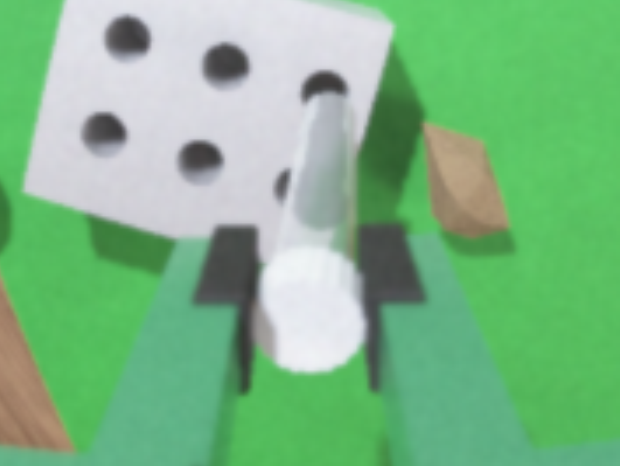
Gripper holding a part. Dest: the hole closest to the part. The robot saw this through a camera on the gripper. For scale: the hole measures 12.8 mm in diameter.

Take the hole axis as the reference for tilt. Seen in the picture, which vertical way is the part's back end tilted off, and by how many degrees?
Down, 6.1°

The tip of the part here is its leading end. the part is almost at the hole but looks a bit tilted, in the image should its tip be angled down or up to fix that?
its tip should be angled down.

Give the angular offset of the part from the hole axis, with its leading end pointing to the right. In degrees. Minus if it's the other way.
3.3

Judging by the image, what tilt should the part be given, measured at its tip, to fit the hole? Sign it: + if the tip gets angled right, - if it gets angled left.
-3.3°
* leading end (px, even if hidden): (329, 116)
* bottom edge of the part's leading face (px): (329, 138)
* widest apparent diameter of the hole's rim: 50 px
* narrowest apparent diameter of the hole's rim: 49 px
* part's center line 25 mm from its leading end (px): (325, 154)
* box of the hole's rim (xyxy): [300, 69, 349, 118]

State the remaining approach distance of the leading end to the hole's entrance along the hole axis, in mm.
Can't tell exactly when looking along the axis: about 12 to 36 mm. A look from the side would settle it.
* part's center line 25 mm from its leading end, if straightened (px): (332, 141)
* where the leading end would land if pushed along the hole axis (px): (327, 99)
